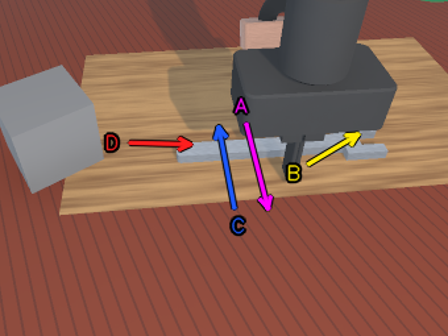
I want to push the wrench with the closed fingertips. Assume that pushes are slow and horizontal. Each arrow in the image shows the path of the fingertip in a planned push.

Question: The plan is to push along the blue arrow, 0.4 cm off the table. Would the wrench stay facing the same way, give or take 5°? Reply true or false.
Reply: false
